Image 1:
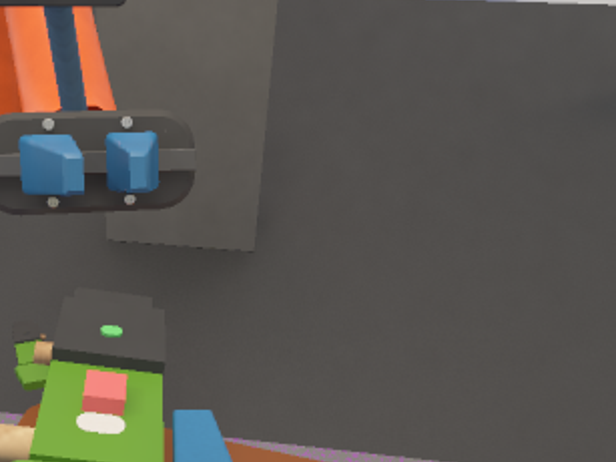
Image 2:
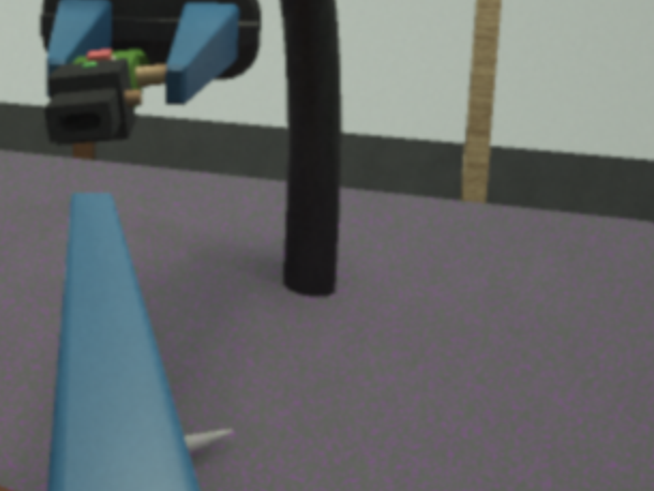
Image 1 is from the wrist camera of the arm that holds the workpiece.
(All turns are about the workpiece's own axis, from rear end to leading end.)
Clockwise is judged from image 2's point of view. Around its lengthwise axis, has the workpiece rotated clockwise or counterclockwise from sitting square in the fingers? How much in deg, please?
9 degrees counterclockwise
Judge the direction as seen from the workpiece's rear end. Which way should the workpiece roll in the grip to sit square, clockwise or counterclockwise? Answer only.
counterclockwise
